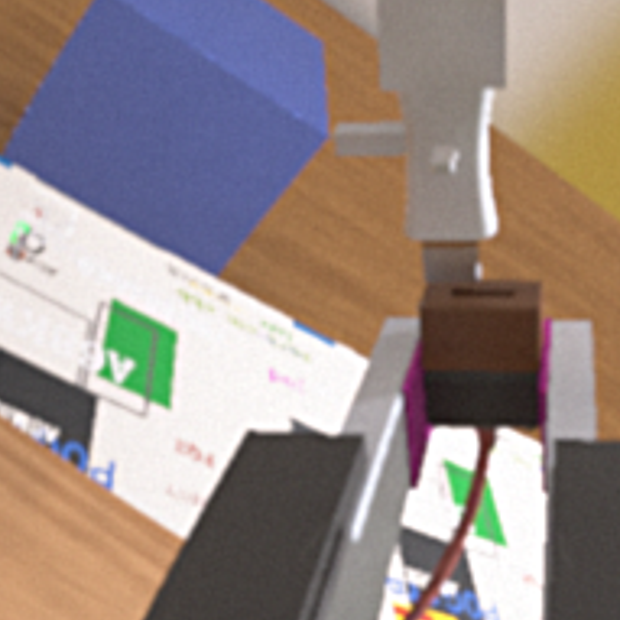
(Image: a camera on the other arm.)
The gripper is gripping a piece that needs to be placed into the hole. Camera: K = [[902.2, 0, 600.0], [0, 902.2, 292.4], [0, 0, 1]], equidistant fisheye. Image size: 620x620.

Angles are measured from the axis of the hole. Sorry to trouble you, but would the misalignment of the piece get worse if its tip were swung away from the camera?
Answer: Yes

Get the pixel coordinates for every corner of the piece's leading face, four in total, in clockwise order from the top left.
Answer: (426, 277), (478, 277), (478, 282), (425, 283)

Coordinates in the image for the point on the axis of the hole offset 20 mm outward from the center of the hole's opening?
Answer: (480, 176)

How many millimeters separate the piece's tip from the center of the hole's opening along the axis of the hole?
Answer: 1.7 mm

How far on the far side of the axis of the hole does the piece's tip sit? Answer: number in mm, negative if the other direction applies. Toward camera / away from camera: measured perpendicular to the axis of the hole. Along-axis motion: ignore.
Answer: +1.6

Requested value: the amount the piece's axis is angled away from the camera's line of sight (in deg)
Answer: 58 degrees

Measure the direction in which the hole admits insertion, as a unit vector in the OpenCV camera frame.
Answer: [-0.03, 0.92, 0.38]

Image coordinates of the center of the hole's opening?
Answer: (482, 292)

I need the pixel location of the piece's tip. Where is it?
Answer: (452, 280)

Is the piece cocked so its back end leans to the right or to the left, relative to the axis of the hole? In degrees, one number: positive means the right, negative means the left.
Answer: 0

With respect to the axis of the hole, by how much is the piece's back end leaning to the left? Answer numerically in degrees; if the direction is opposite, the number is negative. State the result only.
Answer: 0

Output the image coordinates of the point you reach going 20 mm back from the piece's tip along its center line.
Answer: (447, 171)

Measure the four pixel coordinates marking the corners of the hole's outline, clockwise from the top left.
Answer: (452, 288), (514, 289), (513, 296), (449, 295)

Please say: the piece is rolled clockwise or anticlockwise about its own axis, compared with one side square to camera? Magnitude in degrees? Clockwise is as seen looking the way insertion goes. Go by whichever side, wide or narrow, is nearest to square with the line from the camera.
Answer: Hard to tell from this view: somewhere between 10 degrees clockwise and 18 degrees anticlockwise. I'd look again from closer, or from another side.

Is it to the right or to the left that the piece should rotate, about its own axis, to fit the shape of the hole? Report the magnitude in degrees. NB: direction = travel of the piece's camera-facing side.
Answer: Unclear from this view: probably between 18 degrees left and 9 degrees right. A closer look or another angle would help.

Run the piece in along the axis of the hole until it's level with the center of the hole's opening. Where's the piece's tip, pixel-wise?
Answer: (452, 289)

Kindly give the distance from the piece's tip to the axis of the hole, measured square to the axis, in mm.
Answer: 5.3 mm
